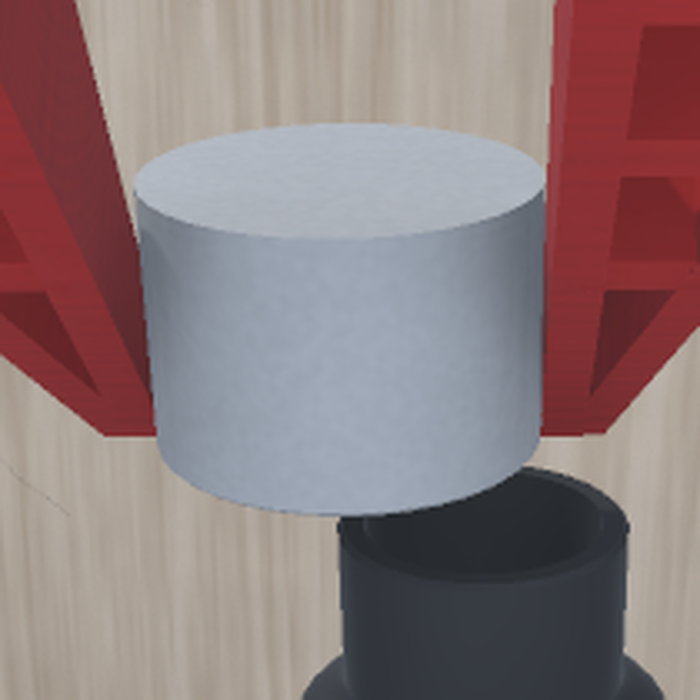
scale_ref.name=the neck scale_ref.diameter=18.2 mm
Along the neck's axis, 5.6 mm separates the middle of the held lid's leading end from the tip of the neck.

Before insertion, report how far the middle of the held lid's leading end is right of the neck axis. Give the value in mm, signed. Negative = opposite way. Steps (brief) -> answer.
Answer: Leading end at (350, 437), neck at (483, 519)
Gap along the axis ≈ 5.6 mm
Pushed straight on, it lands at (353, 521)
Its miss has a component of 129.8 px left
Scale that way ≈ 16.15 px/mm
Offset = 129.8 / 16.15 = 8.0 mm
Final answer: -8.0
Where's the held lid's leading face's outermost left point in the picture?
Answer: (159, 439)
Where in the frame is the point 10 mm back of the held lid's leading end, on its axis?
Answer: (344, 274)
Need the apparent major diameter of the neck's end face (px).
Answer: 292
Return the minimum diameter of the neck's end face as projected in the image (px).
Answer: 125
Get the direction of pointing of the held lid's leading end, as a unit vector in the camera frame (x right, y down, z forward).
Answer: [0.00, 0.84, 0.53]
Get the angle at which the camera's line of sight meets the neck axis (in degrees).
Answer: 65
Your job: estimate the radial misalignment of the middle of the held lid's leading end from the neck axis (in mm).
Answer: 8.0
